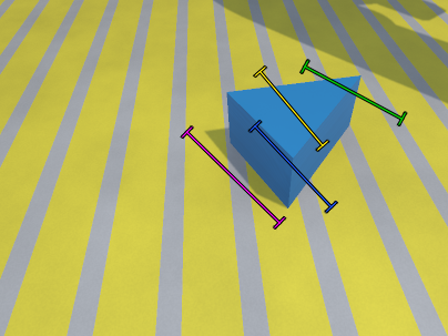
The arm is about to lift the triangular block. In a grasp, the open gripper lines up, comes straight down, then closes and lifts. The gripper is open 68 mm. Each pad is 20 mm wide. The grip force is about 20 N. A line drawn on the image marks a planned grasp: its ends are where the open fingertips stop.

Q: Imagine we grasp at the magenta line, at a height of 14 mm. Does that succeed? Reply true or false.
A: false
